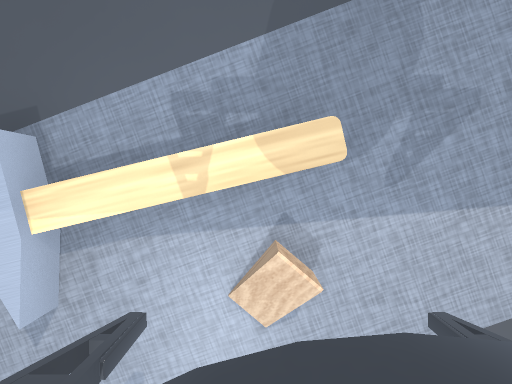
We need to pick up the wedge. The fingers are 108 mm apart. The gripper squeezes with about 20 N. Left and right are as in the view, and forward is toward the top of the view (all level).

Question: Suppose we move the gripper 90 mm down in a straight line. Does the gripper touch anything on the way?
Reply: Yes.
